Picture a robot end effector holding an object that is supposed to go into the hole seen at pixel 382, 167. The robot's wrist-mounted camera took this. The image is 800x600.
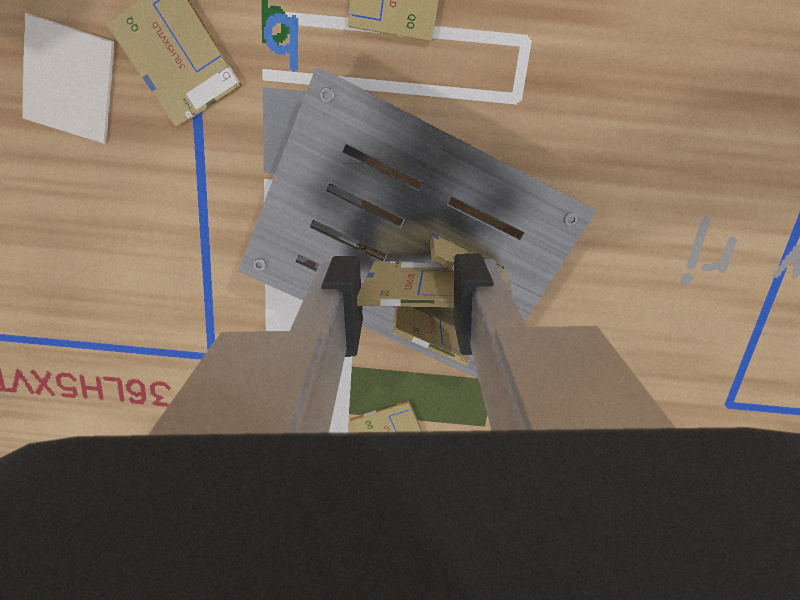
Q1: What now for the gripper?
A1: Tilt the object's rear end 3.6° right, pivoting on its leading end. Turn it 27.0° clockwise, as seen from its rear end. Shift the object 9.4 mm left and 28.1 mm up in the image. Then slide it straight in.
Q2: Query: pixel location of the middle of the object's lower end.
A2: [413, 264]
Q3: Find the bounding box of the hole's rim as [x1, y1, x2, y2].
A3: [342, 144, 422, 190]
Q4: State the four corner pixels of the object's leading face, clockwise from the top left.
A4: [374, 261], [453, 261], [453, 268], [374, 267]
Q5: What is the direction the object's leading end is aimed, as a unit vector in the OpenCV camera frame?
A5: [0.09, -0.35, 0.93]
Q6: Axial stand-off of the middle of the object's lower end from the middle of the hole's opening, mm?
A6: Can't tell exactly when looking along the axis: about 0 to 11 mm. A side view would settle it.
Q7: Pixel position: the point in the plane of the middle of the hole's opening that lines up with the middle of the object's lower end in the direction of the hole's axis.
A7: [414, 260]
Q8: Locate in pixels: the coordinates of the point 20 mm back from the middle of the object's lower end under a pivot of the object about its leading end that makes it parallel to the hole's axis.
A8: [413, 289]
